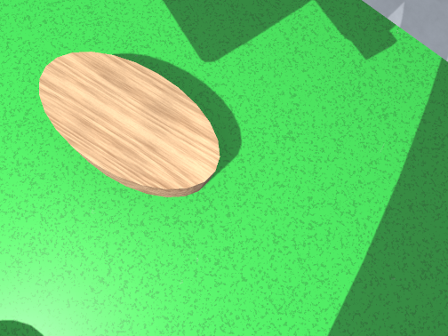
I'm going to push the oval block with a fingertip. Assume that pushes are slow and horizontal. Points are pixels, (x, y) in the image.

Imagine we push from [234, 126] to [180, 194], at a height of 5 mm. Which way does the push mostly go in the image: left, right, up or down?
down

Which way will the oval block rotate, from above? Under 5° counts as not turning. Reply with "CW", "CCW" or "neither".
CW
